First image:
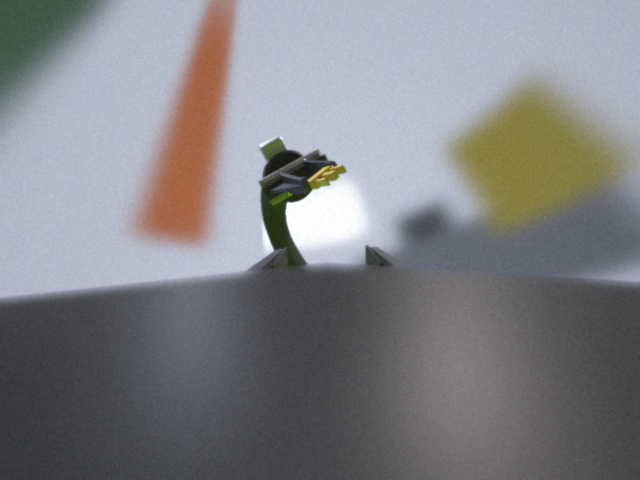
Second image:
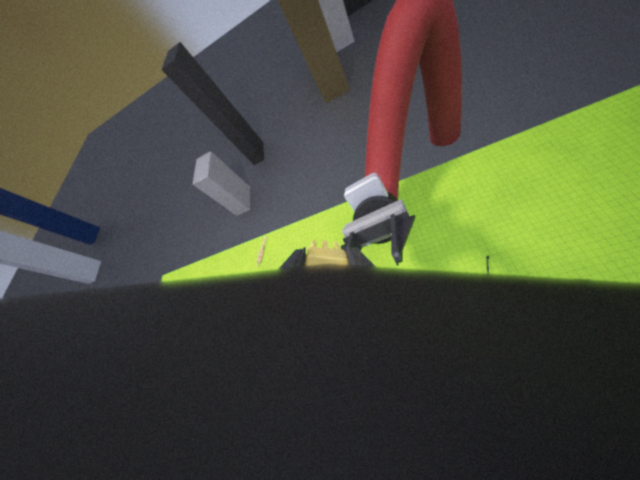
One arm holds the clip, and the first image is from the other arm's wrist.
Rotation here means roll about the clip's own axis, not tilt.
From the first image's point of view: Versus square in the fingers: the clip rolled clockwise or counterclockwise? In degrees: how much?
counterclockwise, 8°
